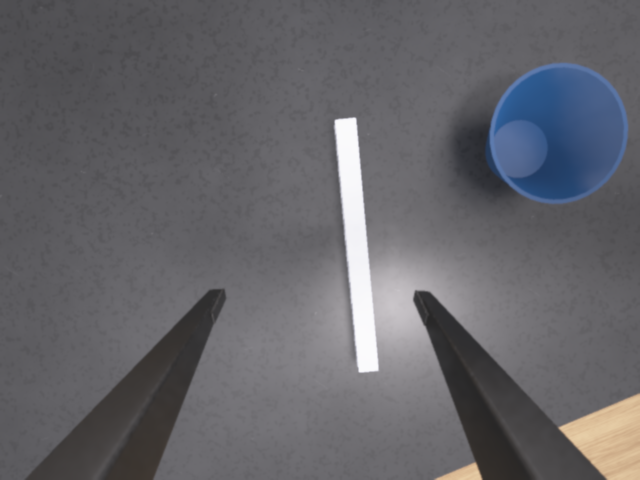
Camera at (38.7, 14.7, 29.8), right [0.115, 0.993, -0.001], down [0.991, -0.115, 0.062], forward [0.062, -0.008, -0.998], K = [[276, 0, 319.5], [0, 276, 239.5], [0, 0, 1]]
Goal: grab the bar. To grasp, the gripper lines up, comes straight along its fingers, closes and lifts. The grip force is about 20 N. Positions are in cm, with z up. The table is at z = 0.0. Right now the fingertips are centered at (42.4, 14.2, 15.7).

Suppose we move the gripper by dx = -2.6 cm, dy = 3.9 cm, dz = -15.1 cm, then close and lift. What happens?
It's held firmly, and lifts cleanly.

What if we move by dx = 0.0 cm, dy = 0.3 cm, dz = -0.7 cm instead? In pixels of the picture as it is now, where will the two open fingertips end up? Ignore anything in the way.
(235, 289) and (414, 290)

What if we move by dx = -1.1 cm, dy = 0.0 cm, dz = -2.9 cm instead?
(239, 263) and (396, 264)

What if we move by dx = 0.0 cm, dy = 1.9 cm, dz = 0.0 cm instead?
(262, 289) and (450, 290)

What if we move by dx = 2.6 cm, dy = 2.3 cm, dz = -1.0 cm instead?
(279, 329) and (453, 330)
